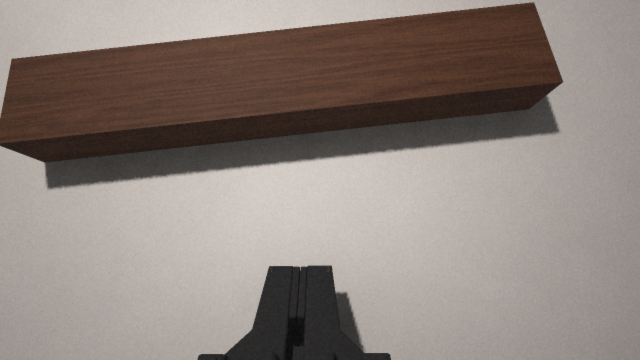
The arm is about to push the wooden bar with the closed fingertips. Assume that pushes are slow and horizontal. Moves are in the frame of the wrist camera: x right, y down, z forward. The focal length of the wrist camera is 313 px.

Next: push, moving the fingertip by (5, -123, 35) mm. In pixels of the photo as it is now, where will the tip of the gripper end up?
(316, 5)

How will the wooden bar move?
It slides, and turns counterclockwise by about 25° (seen from above).
